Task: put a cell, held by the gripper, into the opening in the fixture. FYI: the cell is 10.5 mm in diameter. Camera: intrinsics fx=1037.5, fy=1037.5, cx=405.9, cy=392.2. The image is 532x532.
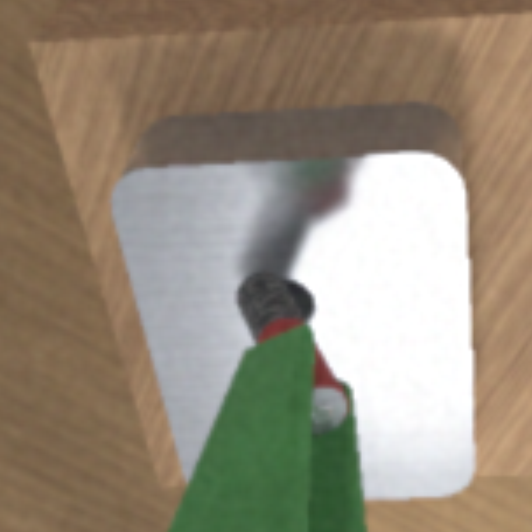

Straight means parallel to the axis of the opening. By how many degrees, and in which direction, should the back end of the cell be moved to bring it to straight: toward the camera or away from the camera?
10°, away from the camera
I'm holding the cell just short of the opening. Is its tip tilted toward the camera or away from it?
Away from the camera.
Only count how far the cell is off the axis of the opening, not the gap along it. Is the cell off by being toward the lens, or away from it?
Toward the lens, 4 mm.
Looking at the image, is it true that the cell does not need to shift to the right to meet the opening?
No
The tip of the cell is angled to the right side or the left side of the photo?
It is angled to the left side.
